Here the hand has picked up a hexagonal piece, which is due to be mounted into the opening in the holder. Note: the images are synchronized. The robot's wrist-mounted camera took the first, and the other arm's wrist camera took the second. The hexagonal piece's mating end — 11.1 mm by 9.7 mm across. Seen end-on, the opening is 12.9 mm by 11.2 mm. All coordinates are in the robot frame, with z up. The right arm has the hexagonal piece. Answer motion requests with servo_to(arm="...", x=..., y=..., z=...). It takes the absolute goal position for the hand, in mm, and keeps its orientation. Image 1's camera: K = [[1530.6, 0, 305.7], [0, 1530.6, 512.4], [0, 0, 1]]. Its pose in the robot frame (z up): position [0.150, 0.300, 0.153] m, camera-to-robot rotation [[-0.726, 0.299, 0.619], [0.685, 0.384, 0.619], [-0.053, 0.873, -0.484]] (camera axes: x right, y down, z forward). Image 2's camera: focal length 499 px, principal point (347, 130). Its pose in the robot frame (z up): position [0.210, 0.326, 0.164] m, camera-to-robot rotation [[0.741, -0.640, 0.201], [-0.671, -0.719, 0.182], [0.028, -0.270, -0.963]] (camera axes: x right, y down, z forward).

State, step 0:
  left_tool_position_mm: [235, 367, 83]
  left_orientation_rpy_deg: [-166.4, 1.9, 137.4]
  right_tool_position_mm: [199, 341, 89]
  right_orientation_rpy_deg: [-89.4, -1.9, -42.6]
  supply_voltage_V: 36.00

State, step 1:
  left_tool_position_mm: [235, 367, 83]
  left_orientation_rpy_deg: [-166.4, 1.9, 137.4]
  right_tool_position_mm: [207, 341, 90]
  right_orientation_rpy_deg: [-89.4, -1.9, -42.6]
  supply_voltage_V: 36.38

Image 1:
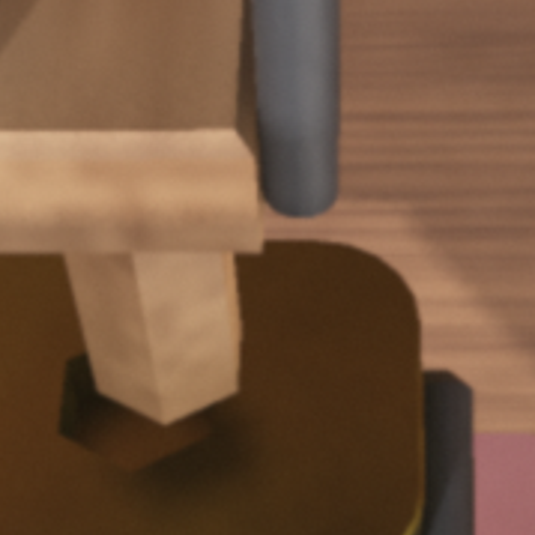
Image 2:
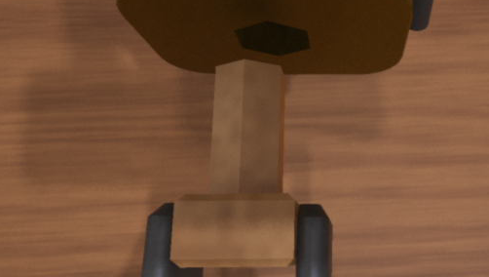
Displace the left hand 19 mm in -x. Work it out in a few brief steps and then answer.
Now at [235, 367, 83]
Move by [-19, 0, 0]
x: 235 - 19 = 216
y: 367 + 0 = 367
z: 83 + 0 = 83
So: servo_to(arm="left", x=216, y=367, z=83)
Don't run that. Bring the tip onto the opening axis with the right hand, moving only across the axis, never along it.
servo_to(arm="right", x=209, y=339, z=89)
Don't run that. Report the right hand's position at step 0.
[199, 341, 89]
